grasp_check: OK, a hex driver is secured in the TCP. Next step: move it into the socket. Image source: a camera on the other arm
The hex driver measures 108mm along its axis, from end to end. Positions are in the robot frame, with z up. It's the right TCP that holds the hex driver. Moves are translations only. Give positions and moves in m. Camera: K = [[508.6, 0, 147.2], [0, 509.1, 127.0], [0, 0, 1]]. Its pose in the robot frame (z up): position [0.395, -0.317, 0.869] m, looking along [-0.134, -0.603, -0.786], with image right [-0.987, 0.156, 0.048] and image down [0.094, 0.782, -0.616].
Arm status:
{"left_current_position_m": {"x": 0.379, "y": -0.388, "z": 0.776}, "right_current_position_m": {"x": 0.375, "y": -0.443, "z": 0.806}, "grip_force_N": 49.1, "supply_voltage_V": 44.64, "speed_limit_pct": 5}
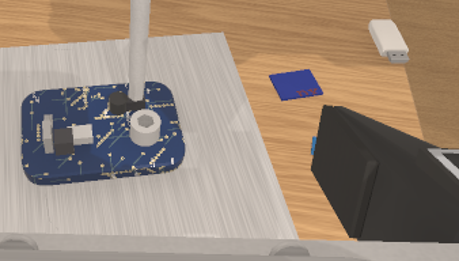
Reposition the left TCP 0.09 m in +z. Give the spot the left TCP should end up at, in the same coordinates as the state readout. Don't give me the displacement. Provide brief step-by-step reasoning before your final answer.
Now at {"x": 0.379, "y": -0.388, "z": 0.776}
Move by {"x": 0.000, "y": 0.000, "z": 0.090}
x: 0.379 + 0.000 = 0.379
y: -0.388 + 0.000 = -0.388
z: 0.776 + 0.090 = 0.866
Answer: {"x": 0.379, "y": -0.388, "z": 0.866}

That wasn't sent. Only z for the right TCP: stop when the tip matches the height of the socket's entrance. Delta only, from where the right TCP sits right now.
{"x": 0.000, "y": 0.000, "z": -0.007}
